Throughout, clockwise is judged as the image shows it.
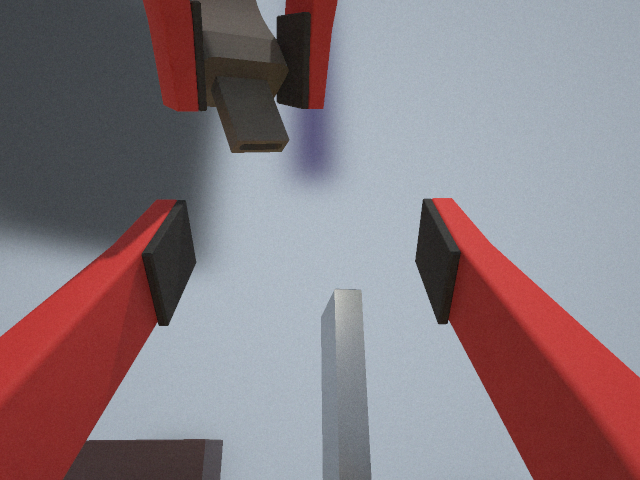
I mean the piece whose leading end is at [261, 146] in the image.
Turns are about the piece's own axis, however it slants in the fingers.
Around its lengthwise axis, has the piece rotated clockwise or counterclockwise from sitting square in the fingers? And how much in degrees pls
5 deg clockwise
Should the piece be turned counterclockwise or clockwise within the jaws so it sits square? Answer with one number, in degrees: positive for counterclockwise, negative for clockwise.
5
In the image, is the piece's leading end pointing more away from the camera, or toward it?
Toward
